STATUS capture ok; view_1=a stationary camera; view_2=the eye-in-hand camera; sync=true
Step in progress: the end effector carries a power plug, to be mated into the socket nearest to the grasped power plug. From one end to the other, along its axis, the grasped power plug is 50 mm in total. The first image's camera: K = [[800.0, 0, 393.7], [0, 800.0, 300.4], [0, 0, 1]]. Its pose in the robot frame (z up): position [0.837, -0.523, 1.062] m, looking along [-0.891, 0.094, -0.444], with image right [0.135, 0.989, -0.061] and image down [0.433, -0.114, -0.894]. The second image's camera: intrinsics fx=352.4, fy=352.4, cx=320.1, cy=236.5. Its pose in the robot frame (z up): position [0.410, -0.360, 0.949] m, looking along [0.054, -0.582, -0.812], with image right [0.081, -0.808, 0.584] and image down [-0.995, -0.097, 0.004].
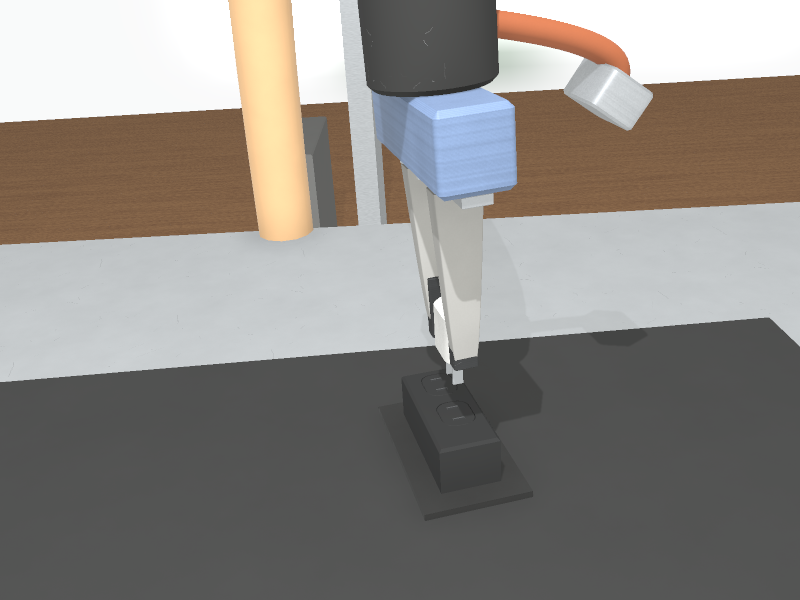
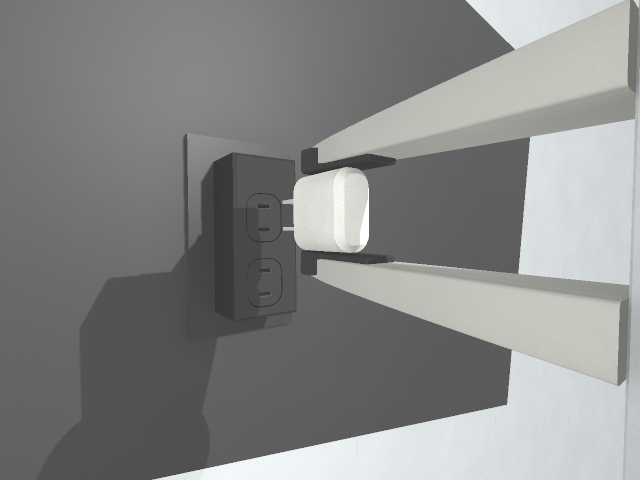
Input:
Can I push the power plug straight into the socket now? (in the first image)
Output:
Yes. It's lined up and straight, so guide it straight in.
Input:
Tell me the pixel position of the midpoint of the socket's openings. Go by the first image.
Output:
(455, 413)
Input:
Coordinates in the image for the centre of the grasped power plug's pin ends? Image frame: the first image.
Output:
(454, 378)
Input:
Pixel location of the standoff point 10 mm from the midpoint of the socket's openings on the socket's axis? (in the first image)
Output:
(455, 399)
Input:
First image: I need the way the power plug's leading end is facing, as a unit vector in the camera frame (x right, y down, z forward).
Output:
[0.06, 0.89, 0.44]
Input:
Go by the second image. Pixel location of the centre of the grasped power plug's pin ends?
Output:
(288, 215)
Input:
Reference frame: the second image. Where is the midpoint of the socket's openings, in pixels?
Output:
(264, 217)
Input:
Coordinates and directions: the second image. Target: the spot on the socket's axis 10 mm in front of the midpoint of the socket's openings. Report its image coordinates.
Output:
(273, 217)
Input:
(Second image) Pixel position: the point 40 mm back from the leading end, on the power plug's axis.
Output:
(339, 211)
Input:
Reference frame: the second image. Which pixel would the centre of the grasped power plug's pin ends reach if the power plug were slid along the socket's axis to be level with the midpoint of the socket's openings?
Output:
(264, 217)
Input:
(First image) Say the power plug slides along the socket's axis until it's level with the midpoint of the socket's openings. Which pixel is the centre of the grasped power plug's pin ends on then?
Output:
(455, 413)
